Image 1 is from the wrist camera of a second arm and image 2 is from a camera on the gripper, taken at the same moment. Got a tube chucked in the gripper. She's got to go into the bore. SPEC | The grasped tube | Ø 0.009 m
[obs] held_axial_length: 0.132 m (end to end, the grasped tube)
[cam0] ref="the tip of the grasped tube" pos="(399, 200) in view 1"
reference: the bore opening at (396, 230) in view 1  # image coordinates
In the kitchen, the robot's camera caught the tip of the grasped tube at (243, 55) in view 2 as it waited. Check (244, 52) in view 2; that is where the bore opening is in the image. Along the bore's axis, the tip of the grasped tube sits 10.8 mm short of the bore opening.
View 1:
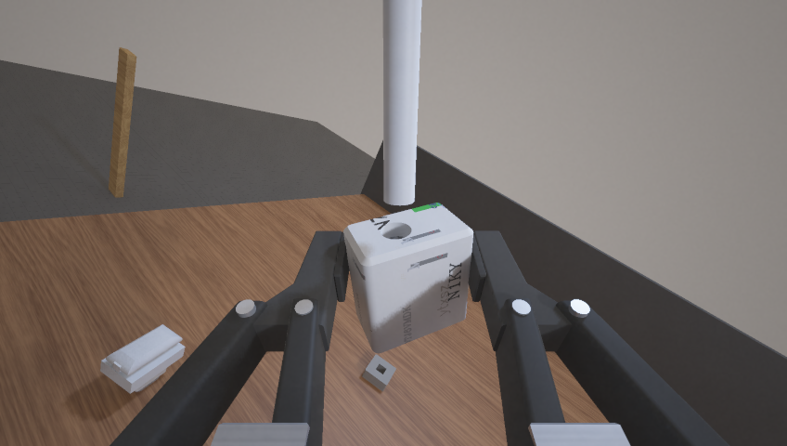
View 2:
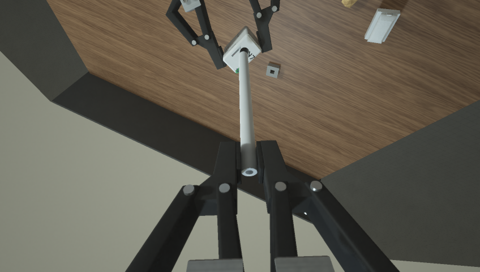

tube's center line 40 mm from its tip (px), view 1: (401, 44)
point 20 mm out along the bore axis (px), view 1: (392, 170)
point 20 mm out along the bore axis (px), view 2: (245, 58)
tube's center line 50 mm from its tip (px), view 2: (244, 85)
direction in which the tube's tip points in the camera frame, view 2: [-0.01, -0.75, 0.66]
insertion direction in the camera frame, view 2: [-0.02, -0.64, 0.77]
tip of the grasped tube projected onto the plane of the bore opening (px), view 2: (242, 52)
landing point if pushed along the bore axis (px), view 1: (400, 231)

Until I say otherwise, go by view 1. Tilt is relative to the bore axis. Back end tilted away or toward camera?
away

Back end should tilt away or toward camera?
toward

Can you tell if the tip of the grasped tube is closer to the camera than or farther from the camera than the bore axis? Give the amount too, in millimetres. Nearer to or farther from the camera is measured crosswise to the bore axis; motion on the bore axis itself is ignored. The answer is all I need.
closer, 0.5 mm

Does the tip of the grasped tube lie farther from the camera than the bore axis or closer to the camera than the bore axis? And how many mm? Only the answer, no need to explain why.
closer, 0.5 mm

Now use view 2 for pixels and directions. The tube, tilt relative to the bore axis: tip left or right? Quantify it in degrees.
right, 2°
